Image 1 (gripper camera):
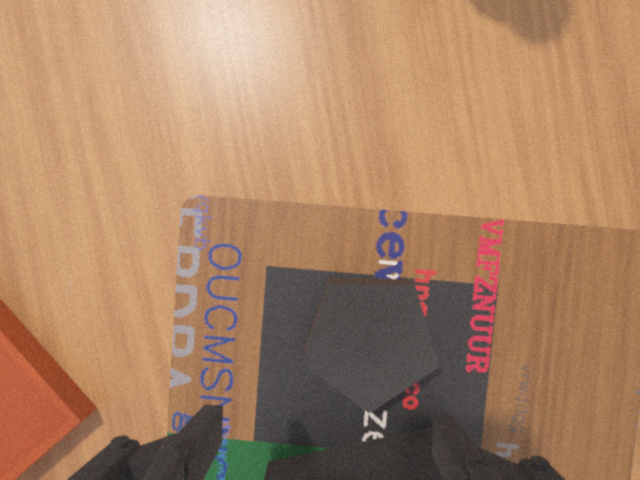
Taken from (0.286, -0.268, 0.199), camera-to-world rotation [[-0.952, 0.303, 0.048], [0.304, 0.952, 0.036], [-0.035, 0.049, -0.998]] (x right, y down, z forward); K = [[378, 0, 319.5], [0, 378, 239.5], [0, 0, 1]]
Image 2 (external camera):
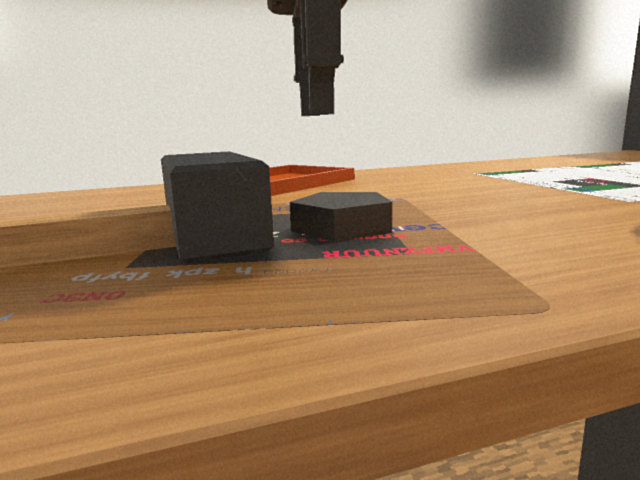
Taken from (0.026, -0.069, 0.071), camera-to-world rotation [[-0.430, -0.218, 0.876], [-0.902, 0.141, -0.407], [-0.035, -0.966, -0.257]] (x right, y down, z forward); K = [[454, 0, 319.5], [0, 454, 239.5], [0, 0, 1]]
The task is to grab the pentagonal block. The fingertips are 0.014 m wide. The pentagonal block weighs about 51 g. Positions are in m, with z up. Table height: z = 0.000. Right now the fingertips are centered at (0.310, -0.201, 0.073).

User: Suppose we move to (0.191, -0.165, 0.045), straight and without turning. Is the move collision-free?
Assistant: Yes.
